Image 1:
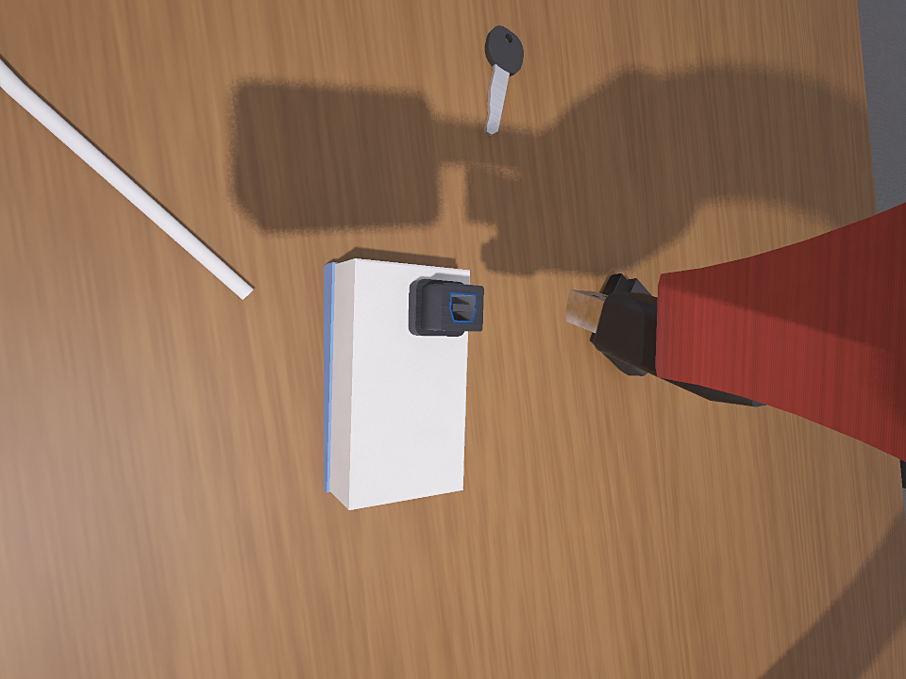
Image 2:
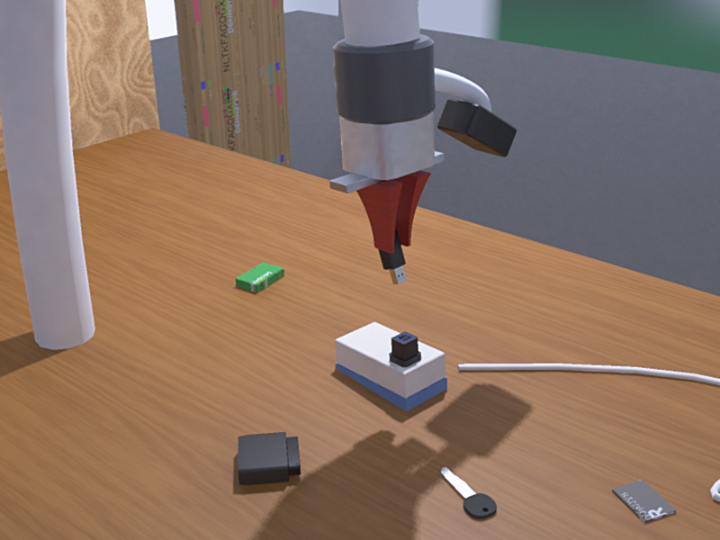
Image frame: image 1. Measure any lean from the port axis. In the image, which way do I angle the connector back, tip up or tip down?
Tip down

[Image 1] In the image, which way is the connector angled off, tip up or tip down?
Tip up

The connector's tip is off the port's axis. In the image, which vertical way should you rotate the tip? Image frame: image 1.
Down

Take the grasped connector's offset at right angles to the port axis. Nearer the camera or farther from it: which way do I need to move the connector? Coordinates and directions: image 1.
Nearer the camera.

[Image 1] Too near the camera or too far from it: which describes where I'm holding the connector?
Too far from it.
